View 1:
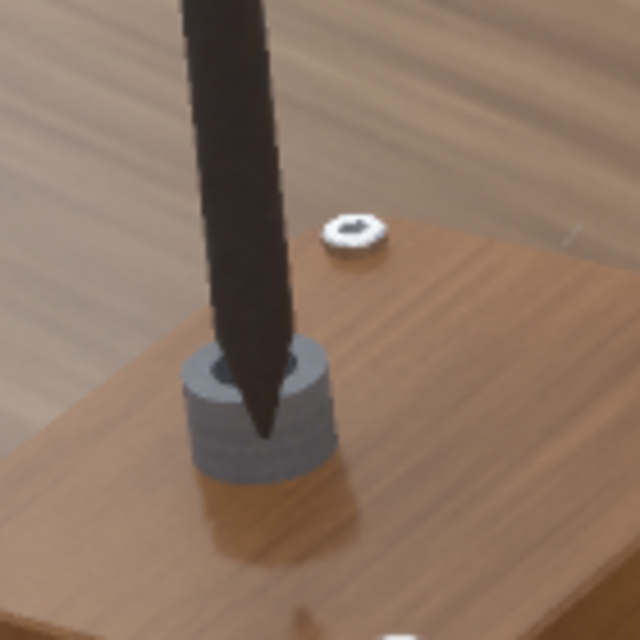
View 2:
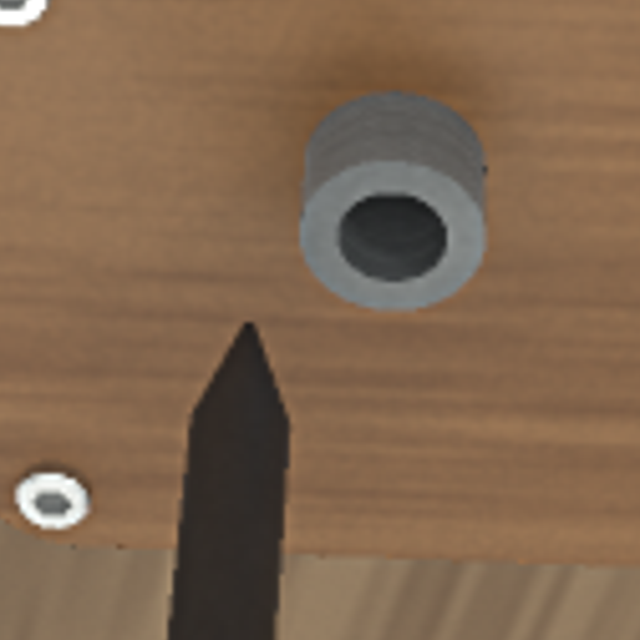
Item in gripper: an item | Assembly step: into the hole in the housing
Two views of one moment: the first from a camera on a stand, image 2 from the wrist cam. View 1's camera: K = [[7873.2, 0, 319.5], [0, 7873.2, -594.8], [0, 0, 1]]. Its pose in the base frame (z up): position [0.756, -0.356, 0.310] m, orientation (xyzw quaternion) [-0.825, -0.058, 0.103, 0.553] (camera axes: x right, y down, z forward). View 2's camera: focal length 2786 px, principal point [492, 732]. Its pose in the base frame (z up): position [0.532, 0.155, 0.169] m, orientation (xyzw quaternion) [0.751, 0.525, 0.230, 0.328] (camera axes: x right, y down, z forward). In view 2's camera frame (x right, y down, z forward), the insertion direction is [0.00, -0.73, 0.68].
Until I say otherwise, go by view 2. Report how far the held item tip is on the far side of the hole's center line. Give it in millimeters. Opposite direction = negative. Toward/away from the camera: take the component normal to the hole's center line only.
7
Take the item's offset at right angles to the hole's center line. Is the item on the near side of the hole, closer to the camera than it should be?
No
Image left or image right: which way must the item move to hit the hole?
Image right
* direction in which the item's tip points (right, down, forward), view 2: [0.00, -0.75, 0.66]
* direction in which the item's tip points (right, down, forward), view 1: [0.08, 0.92, 0.38]
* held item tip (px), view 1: [265, 436]
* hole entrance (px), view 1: [254, 366]
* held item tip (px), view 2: [249, 327]
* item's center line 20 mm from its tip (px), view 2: [227, 575]
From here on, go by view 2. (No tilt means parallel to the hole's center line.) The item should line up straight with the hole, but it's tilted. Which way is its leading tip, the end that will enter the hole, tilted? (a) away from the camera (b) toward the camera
b
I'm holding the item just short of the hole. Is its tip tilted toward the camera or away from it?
Toward the camera.
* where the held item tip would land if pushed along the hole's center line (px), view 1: [265, 438]
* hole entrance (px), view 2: [392, 237]
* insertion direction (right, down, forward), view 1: [0.11, 0.92, 0.37]
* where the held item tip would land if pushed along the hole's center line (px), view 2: [249, 325]
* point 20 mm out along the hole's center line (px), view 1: [222, 114]
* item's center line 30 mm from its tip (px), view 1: [227, 51]
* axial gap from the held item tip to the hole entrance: 0 mm
